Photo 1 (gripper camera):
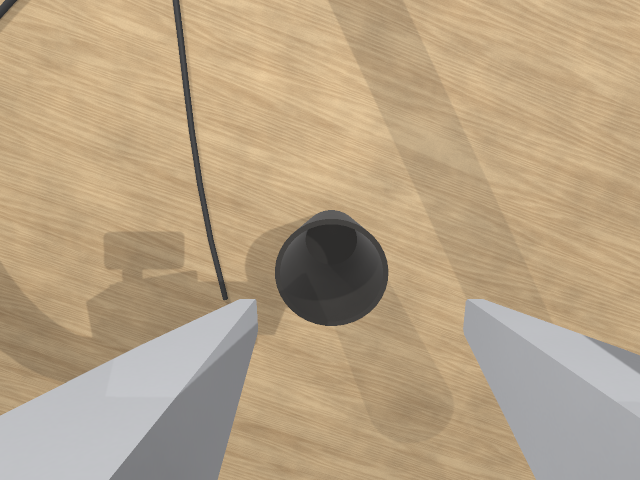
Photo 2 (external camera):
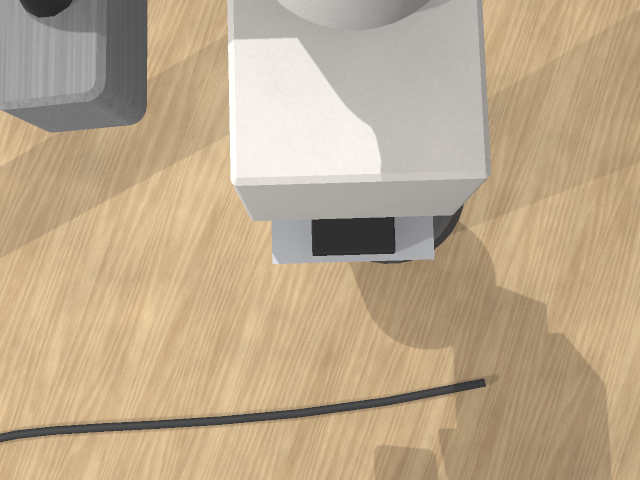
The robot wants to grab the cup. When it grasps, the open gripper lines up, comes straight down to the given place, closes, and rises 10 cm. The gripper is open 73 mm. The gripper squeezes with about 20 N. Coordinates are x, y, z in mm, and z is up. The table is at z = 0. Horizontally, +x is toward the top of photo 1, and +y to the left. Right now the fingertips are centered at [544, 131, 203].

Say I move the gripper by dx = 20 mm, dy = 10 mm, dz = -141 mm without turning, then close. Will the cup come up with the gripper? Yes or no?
No

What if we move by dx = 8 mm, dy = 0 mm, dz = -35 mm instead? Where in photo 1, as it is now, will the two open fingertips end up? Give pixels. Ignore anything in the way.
[271, 262] and [438, 262]

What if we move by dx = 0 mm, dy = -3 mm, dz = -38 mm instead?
[280, 277] and [443, 277]

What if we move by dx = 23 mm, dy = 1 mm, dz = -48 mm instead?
[272, 222] and [431, 221]

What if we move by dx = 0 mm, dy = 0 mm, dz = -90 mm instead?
[286, 245] and [411, 245]

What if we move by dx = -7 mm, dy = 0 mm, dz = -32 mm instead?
[271, 298] and [438, 298]

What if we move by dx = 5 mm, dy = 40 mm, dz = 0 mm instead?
[145, 300] and [351, 301]

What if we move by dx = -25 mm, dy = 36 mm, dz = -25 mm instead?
[188, 340] and [355, 341]

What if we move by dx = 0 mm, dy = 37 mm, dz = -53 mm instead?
[203, 265] and [351, 265]
